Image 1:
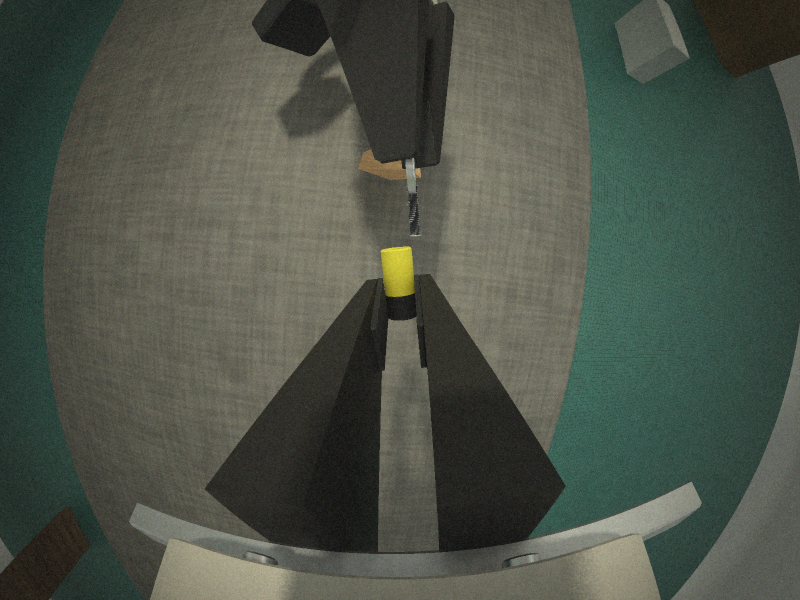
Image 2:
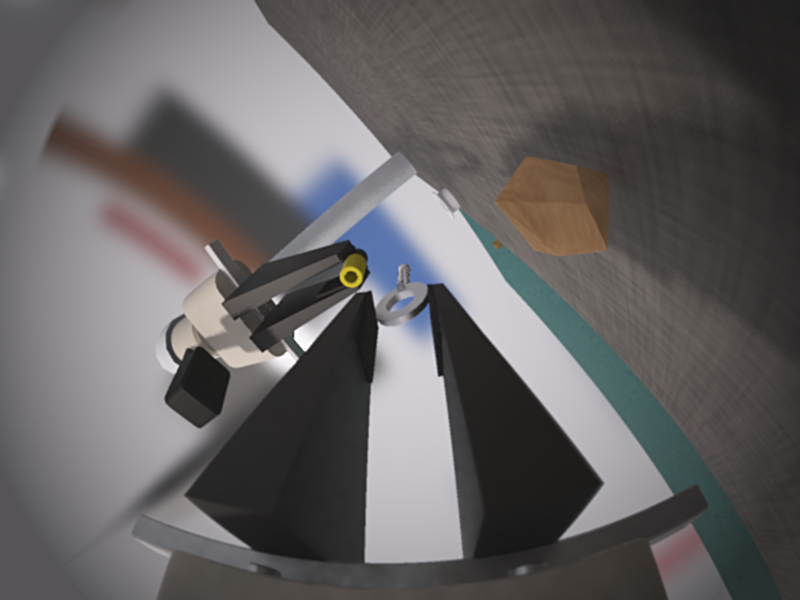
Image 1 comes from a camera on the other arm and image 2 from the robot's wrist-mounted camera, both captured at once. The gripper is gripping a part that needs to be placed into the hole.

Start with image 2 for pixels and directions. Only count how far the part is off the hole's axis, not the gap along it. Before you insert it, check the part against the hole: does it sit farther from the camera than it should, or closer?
Closer
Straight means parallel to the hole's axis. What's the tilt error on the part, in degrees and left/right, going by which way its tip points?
2° right
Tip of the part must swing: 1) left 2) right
1
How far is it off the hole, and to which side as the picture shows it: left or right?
23 mm to the right
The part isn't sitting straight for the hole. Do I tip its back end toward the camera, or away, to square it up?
Toward
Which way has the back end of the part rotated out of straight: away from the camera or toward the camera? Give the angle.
Away from the camera, 4°
